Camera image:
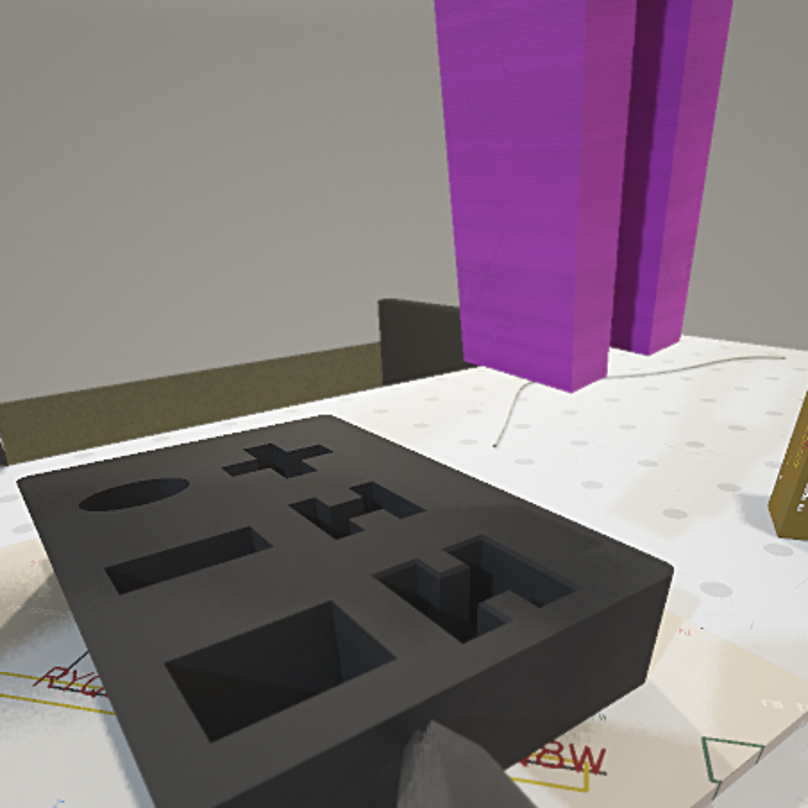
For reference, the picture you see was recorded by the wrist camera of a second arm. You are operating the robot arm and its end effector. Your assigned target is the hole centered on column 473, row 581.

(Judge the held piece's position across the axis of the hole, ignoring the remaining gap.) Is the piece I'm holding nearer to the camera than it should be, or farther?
It's farther than it should be.

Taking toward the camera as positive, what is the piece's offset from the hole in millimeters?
-19.2 mm

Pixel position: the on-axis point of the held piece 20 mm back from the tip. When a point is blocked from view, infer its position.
[571, 238]

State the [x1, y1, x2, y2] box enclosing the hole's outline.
[383, 537, 566, 637]

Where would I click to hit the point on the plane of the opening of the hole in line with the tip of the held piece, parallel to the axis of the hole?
[546, 547]

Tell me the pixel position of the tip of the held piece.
[568, 351]

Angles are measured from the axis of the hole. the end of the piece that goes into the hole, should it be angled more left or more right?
left

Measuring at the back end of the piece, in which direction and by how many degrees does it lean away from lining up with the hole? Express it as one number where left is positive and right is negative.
+5°

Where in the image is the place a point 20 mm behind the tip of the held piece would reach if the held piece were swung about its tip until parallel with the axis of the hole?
[580, 236]

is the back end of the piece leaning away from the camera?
no

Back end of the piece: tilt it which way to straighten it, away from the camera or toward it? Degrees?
Away from the camera, 8°
